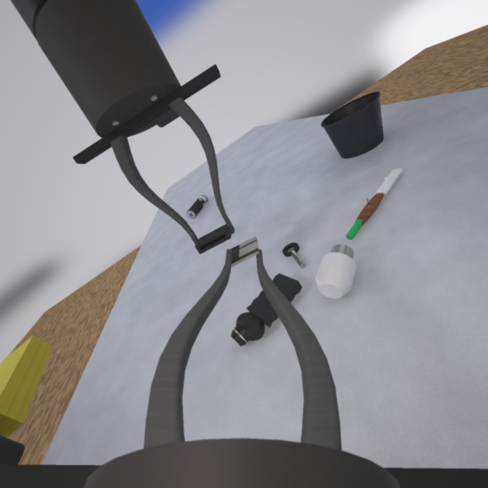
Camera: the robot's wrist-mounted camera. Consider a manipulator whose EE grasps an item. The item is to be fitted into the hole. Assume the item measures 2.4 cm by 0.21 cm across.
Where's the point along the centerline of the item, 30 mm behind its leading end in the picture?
[241, 259]
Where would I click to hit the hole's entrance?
[212, 242]
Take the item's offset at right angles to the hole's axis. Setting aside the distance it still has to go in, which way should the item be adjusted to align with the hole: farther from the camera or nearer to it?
Farther
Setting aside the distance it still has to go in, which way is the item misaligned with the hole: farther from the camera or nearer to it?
Nearer
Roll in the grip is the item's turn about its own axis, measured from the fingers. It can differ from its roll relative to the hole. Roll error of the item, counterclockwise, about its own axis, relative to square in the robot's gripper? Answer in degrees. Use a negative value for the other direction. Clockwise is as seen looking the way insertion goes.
28.7
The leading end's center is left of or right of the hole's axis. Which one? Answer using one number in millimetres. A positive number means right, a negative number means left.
23
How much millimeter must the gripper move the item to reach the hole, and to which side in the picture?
23 mm to the left
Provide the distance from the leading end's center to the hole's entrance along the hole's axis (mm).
18 mm
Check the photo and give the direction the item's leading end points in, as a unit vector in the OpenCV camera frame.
[0.00, -0.32, 0.95]
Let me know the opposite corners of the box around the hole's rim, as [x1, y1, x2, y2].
[199, 234, 226, 250]
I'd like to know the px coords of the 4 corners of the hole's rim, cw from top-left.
[199, 247], [224, 234], [226, 236], [200, 250]
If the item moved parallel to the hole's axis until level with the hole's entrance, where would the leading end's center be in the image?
[242, 237]
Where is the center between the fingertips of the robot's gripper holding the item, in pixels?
[244, 252]
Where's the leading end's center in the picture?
[242, 244]
